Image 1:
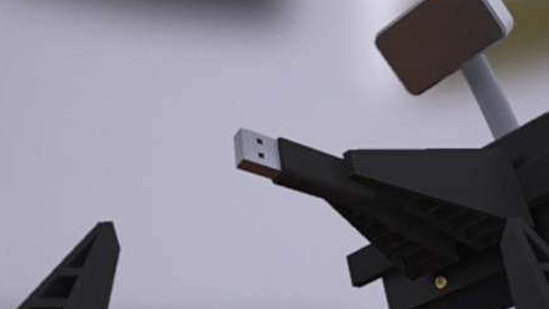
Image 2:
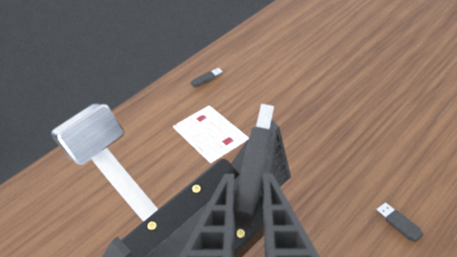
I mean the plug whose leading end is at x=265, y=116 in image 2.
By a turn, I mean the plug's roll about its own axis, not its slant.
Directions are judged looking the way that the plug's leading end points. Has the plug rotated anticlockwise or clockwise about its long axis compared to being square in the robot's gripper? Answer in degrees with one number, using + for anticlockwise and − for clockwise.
-6.6
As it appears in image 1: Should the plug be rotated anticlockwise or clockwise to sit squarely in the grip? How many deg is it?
Clockwise, 6.6°
